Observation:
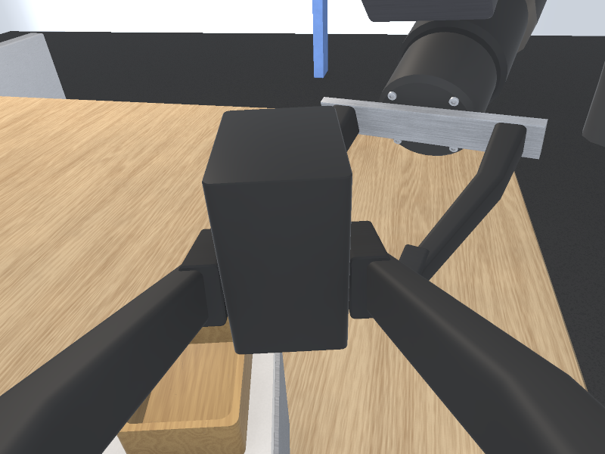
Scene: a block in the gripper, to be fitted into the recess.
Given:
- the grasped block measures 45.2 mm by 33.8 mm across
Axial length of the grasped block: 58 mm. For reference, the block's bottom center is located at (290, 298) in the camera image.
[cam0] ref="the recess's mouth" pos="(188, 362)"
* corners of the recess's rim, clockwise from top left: (155, 317), (242, 313), (230, 418), (120, 424)
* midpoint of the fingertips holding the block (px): (287, 250)
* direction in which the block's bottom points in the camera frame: [0.04, 0.82, 0.58]
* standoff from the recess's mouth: 35.2 mm

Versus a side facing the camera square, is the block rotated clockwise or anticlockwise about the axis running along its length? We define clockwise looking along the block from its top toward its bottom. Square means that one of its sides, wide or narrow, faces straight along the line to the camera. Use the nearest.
clockwise

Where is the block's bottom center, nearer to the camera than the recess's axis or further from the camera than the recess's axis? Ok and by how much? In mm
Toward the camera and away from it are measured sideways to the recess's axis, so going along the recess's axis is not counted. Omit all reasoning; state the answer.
13.2 mm nearer

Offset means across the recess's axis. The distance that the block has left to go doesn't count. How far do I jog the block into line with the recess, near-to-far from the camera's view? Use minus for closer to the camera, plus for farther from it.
+13.2 mm
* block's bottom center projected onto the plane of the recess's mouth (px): (295, 364)
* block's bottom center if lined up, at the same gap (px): (169, 296)

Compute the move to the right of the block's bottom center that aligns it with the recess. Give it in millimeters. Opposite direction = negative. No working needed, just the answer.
-39.7

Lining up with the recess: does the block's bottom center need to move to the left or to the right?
left

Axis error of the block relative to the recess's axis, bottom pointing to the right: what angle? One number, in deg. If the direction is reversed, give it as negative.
0
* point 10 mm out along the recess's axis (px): (183, 345)
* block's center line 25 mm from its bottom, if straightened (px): (285, 238)
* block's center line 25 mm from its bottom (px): (285, 238)
